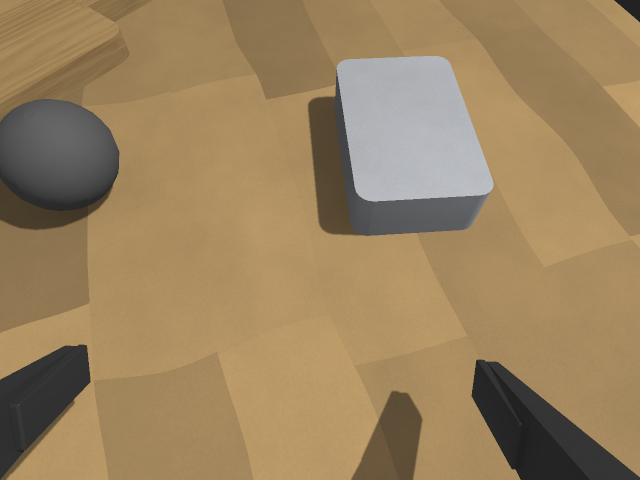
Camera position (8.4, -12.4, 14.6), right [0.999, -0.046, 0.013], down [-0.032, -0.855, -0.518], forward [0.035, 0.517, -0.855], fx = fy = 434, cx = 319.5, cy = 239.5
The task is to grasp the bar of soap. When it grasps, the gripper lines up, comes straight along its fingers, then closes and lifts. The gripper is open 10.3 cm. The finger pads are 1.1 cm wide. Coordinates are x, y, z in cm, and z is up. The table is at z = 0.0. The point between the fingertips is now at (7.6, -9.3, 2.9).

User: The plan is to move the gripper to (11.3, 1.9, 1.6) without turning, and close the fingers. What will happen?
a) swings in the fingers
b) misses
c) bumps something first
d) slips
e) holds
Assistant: e

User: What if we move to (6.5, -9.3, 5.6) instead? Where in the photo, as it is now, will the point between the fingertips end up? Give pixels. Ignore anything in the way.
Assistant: (219, 339)

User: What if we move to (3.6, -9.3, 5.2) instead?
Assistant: (88, 349)
